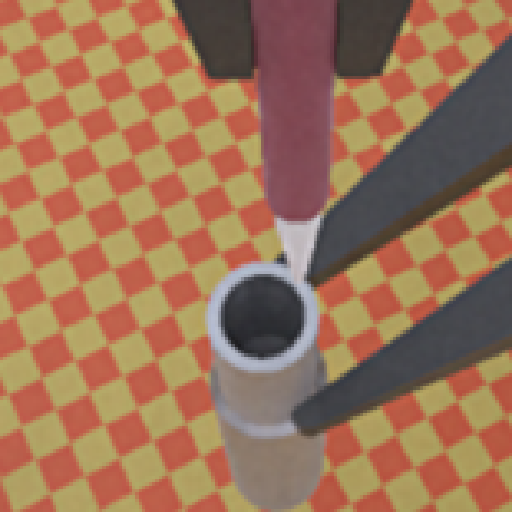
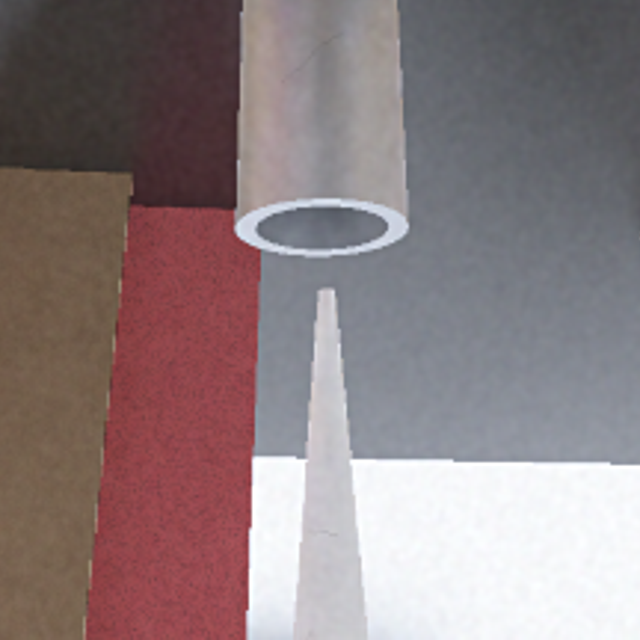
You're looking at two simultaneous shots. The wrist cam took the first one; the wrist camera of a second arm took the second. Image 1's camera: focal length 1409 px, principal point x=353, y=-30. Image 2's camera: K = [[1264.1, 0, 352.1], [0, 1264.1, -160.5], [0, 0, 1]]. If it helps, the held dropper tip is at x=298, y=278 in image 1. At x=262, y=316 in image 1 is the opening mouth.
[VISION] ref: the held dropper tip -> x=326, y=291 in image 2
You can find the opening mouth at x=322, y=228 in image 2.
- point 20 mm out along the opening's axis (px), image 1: x=258, y=278
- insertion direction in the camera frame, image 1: [-0.03, 0.49, 0.87]
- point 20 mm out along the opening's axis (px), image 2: x=324, y=439
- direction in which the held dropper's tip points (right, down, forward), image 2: [-0.02, -0.81, 0.58]
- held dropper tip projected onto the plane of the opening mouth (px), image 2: x=325, y=206
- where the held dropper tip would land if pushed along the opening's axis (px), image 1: x=299, y=294
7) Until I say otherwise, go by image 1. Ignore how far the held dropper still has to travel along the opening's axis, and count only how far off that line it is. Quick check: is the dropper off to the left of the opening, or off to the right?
It's off to the right.
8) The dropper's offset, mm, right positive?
6.0 mm
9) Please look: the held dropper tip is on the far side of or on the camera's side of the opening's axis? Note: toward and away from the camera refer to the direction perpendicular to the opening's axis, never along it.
far side
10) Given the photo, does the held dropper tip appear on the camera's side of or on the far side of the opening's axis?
far side
